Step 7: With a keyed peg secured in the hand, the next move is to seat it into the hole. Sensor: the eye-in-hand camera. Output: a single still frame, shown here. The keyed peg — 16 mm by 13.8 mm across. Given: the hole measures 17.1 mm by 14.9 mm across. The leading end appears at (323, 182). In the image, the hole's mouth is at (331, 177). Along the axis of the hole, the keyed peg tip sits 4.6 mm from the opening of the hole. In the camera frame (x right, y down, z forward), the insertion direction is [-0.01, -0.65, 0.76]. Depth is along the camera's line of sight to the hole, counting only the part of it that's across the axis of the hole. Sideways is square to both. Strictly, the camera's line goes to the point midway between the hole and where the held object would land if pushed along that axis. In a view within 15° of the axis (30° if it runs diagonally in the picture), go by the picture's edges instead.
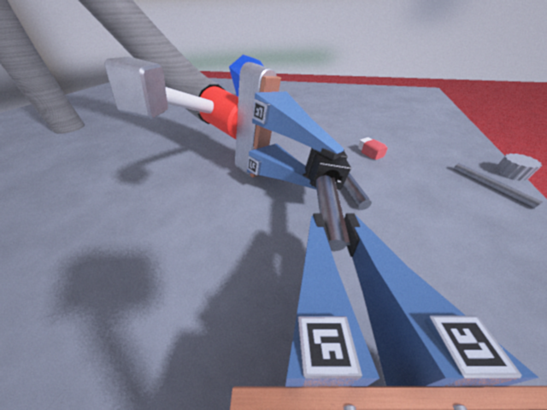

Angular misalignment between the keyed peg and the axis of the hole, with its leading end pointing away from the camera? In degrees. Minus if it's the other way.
-4
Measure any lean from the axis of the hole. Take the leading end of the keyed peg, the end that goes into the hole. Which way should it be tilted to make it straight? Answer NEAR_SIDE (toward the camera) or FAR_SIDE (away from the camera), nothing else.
FAR_SIDE
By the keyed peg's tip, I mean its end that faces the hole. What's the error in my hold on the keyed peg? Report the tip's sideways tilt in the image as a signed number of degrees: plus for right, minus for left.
6°
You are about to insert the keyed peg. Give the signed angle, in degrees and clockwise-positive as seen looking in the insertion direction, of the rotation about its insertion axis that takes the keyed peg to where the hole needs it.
+34°
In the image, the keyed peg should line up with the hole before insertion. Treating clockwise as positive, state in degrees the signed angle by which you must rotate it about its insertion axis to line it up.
+34°
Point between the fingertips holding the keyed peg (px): (331, 221)
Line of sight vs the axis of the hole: 36 degrees
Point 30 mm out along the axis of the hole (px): (340, 199)
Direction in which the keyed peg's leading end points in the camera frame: [0.06, -0.73, 0.68]
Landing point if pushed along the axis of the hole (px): (322, 179)
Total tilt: 7 degrees
